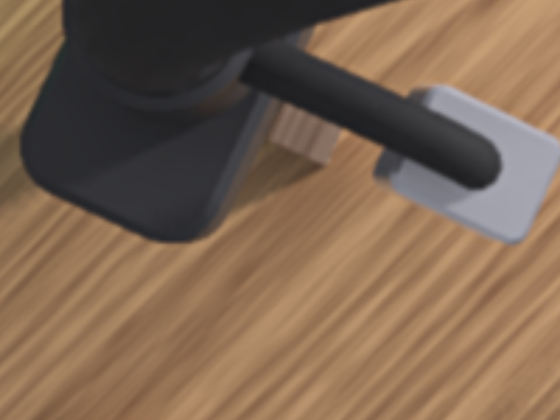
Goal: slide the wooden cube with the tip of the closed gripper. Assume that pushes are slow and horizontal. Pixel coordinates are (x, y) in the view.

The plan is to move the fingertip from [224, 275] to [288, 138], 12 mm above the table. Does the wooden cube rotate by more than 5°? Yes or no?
Yes
